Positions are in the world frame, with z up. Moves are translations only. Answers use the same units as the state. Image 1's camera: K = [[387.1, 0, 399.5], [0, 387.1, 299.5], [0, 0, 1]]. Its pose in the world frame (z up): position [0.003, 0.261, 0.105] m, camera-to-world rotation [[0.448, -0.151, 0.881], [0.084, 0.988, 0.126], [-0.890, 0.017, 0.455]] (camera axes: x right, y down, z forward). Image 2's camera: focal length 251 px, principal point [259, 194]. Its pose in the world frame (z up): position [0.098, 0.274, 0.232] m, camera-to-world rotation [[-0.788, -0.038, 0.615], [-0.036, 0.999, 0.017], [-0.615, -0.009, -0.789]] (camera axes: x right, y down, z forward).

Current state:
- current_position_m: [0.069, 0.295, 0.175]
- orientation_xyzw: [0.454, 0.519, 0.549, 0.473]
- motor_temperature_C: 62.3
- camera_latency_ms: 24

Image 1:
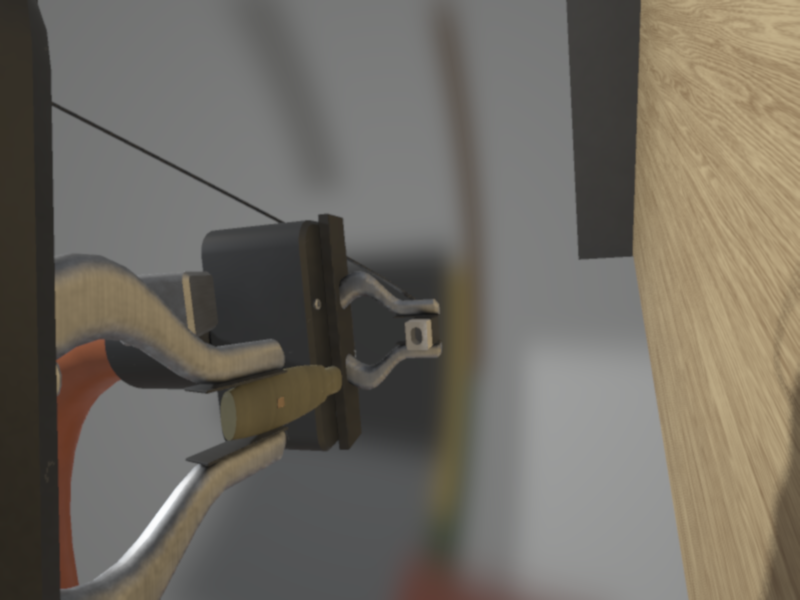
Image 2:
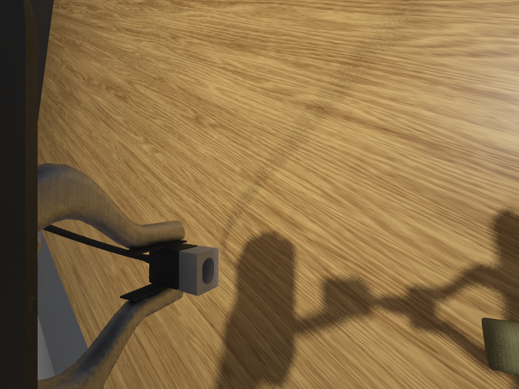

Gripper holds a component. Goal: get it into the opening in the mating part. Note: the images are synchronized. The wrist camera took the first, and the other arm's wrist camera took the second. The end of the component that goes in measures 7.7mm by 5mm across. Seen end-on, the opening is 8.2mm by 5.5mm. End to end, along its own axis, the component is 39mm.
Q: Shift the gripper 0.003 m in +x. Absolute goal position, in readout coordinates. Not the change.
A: [0.072, 0.295, 0.175]
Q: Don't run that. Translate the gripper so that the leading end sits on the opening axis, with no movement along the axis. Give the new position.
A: [0.070, 0.295, 0.169]
